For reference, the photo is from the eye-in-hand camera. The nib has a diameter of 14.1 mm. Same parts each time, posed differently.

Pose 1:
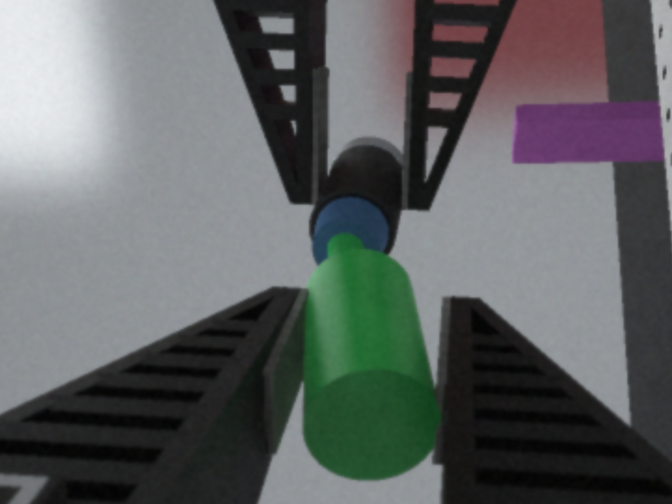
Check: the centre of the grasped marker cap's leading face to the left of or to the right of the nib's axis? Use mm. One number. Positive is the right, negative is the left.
4.5

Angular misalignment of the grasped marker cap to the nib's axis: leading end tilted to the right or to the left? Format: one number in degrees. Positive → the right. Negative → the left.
-9
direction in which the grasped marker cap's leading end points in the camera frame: [-0.11, -0.49, 0.87]
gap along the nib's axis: 12.0 mm

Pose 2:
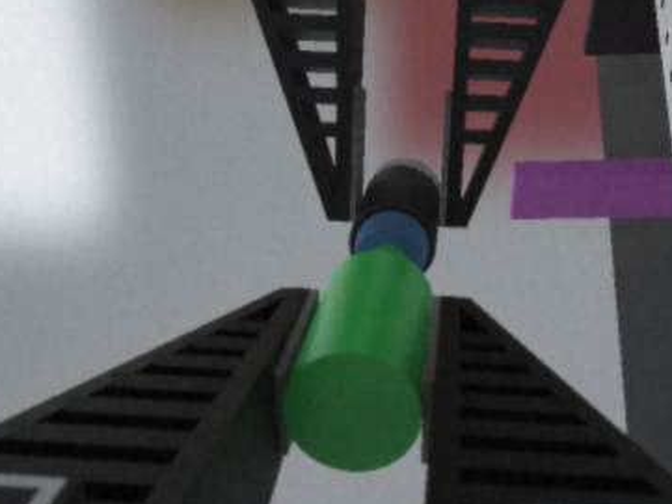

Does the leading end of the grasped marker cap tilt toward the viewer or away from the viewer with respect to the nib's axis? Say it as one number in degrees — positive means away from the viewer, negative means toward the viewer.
0

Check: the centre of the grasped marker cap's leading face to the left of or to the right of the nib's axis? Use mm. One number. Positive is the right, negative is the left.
0.0

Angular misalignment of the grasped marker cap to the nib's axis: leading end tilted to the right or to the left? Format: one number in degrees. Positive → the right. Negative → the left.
0

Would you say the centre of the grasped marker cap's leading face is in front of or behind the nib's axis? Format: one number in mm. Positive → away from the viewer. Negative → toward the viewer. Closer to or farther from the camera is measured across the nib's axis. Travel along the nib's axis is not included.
0.0
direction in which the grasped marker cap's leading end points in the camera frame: [0.05, -0.42, 0.90]
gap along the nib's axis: 10.8 mm

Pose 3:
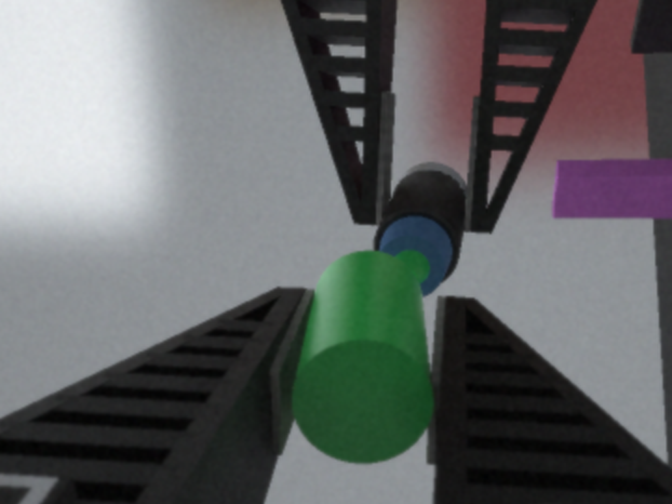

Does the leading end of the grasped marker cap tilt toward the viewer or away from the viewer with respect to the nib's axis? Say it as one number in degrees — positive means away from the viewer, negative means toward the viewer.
5

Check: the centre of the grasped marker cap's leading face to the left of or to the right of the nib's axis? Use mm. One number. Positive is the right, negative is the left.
-5.0

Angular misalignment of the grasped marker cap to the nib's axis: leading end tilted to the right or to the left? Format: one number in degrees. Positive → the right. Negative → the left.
-7
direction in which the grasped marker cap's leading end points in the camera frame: [-0.04, -0.38, 0.92]
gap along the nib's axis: 12.1 mm

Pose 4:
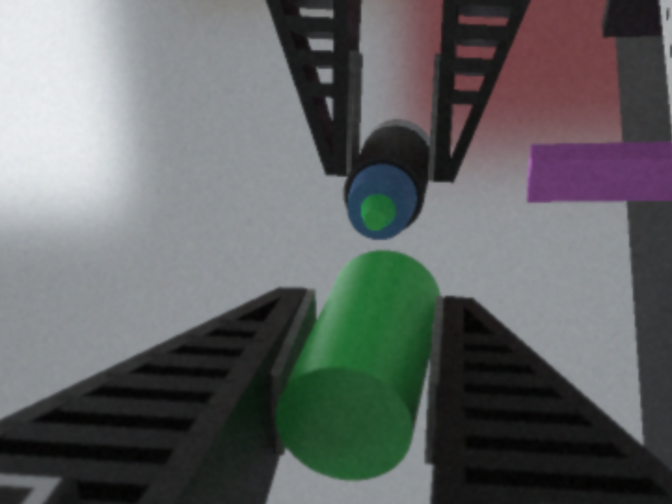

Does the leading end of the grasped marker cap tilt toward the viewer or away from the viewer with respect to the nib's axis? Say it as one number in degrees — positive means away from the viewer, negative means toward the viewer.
-3

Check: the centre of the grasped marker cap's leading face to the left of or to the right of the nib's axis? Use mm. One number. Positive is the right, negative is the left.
6.3

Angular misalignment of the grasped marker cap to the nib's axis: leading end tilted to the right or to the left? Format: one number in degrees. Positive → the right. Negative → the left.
2

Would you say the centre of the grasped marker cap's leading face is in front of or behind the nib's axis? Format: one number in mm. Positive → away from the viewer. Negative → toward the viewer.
1.4
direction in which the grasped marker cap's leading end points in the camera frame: [0.12, -0.48, 0.87]
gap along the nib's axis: 28.5 mm

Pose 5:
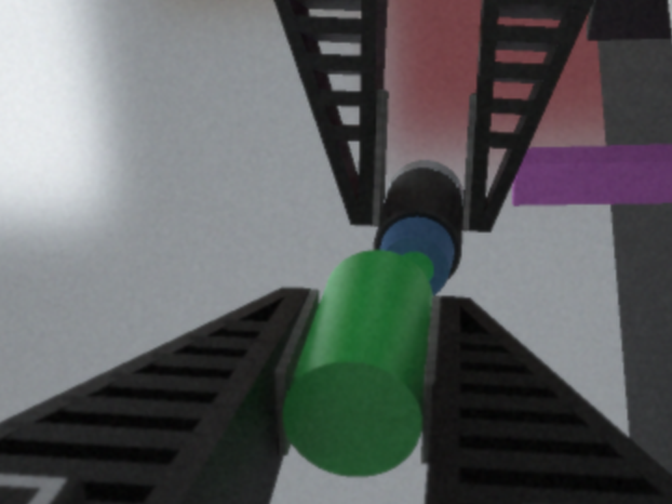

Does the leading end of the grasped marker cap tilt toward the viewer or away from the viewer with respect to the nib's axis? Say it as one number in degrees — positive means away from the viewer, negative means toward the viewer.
-1

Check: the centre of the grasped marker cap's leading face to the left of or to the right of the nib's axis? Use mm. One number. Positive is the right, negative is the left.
-5.1

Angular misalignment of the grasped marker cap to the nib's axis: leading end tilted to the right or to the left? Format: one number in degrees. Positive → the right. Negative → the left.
0

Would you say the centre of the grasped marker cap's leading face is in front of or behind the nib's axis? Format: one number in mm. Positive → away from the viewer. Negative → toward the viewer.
-0.4
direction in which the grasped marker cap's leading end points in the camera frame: [0.05, -0.46, 0.89]
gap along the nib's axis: 9.7 mm

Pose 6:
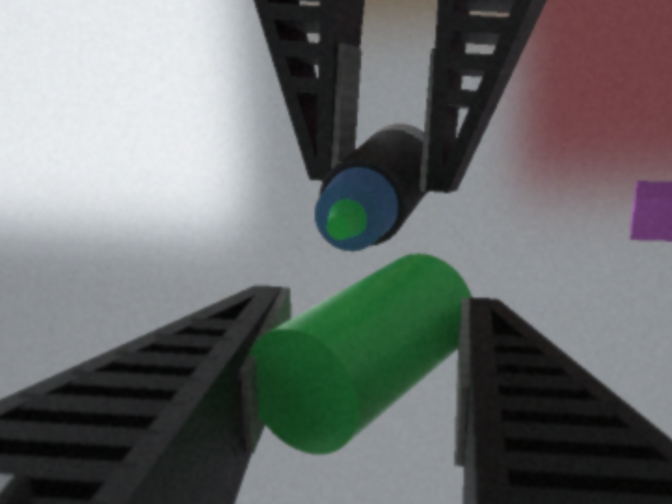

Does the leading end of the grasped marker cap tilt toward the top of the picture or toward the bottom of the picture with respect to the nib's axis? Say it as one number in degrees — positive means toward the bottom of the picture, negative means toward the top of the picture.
2

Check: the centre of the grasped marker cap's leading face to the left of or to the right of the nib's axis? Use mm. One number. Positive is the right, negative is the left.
17.1

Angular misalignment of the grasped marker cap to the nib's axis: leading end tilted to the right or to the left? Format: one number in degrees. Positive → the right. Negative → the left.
16

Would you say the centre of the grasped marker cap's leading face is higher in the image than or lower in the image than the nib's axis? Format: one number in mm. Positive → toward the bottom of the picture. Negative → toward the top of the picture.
9.6
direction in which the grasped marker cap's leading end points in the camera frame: [0.47, -0.33, 0.82]
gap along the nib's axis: 8.0 mm

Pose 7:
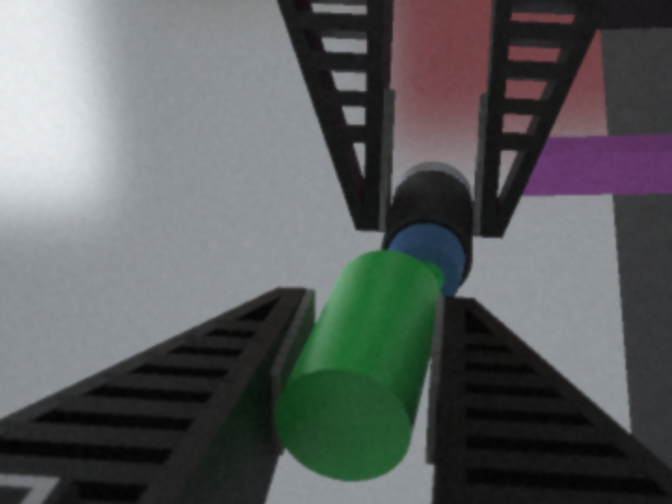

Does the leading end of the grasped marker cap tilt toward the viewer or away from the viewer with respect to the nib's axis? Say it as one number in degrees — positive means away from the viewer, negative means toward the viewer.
-3

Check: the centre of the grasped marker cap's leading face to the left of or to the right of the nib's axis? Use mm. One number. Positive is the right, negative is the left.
-5.3

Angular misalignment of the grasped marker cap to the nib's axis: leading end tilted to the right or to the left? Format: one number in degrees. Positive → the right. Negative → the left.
4
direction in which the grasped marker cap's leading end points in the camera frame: [0.13, -0.48, 0.87]
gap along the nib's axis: 2.5 mm

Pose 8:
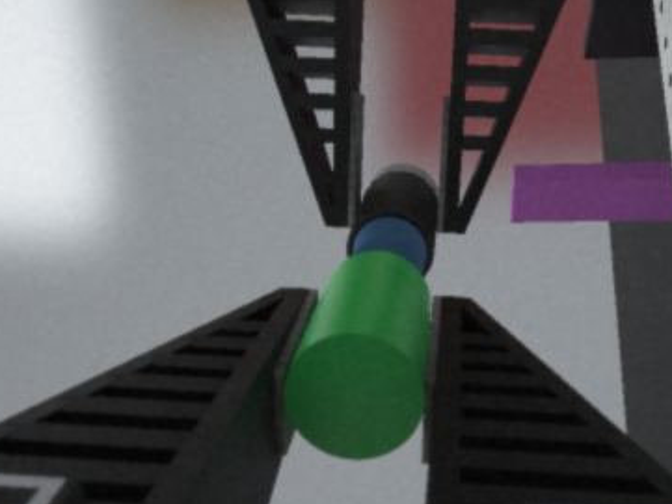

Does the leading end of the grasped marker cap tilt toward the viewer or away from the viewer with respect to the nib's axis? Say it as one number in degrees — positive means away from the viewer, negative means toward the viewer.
4

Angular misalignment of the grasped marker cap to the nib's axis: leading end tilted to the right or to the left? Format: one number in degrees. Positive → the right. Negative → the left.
0

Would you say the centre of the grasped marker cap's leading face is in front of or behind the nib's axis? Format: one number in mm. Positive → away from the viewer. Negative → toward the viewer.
-0.4
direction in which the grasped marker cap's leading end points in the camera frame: [0.03, -0.35, 0.93]
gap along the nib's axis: 10.1 mm
